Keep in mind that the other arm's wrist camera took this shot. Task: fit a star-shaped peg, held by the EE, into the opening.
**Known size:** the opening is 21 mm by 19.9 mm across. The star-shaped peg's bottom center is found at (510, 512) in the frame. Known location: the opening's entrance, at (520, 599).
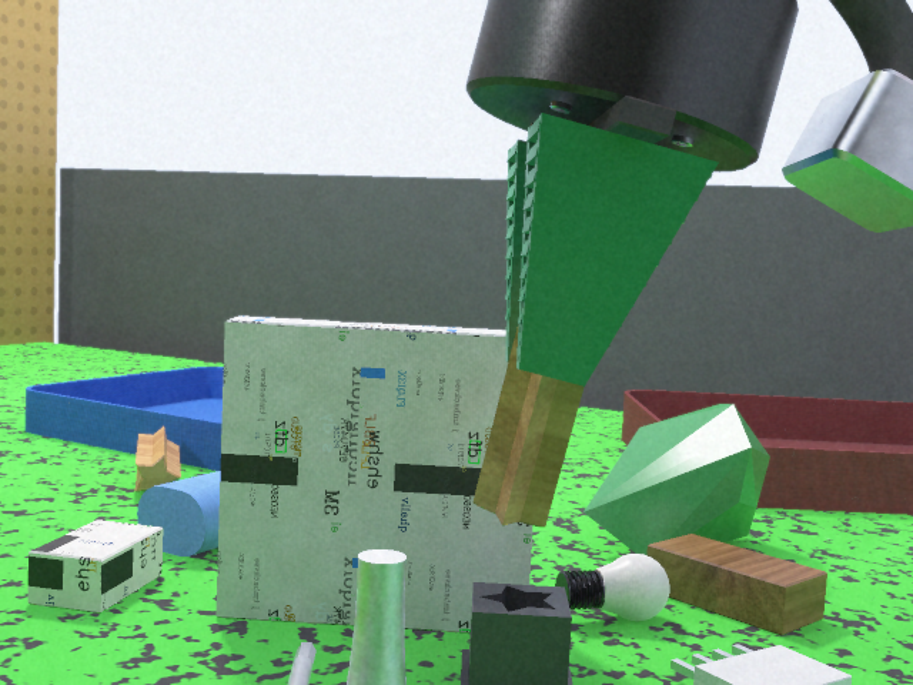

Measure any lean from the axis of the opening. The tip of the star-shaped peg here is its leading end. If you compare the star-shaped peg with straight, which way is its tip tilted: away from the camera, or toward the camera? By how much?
Away from the camera, 11 degrees
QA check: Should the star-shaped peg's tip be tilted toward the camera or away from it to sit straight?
The tip should be tilted 11° toward the camera.
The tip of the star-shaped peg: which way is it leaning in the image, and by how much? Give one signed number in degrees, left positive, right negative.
11°
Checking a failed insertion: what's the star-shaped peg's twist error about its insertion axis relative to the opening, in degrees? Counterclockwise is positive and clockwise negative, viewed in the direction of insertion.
5°
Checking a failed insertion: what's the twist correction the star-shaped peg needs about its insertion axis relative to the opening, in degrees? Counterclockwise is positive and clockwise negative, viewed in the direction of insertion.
-5°
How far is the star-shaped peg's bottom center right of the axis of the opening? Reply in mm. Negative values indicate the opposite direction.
-4
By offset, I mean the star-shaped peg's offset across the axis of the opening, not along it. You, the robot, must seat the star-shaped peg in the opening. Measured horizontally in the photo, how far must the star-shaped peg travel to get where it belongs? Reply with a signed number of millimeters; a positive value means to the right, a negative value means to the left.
+4 mm
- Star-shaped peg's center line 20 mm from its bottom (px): (529, 442)
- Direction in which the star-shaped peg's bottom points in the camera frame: [-0.22, 0.93, 0.29]
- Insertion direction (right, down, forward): [-0.05, 0.99, 0.10]
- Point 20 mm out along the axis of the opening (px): (524, 523)
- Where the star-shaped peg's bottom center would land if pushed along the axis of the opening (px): (506, 598)
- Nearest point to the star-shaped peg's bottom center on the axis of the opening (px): (525, 513)
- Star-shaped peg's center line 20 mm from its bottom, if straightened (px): (515, 436)
